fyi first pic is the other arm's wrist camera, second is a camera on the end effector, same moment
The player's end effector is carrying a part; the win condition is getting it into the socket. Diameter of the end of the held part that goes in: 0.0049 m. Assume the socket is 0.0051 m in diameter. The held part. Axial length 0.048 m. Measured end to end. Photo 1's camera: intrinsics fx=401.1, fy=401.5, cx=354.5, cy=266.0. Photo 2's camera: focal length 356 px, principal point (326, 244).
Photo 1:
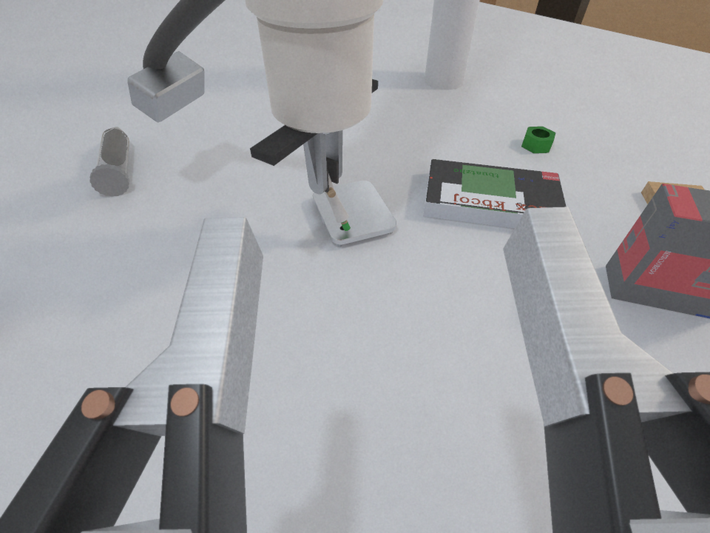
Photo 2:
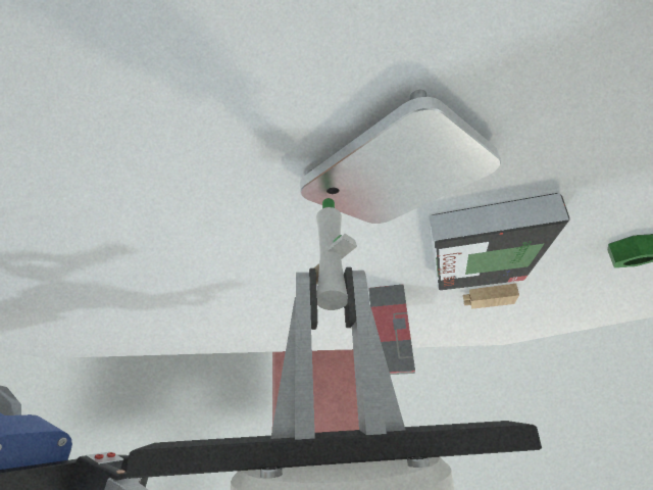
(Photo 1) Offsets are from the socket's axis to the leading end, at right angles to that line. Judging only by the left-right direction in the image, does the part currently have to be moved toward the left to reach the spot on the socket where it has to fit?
Yes
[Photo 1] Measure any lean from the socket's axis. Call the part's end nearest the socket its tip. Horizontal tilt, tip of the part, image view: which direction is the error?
Right
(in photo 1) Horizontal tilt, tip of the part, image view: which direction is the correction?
Left
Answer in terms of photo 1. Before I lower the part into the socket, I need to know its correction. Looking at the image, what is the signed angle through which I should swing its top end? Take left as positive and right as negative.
-21°
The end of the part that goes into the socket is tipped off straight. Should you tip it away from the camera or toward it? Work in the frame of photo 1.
away
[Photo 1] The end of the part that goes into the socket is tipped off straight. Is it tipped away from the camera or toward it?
toward
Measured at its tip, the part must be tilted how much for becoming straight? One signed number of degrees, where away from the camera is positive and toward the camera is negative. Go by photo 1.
+11°
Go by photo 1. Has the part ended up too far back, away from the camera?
No
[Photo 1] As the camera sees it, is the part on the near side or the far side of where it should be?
the near side
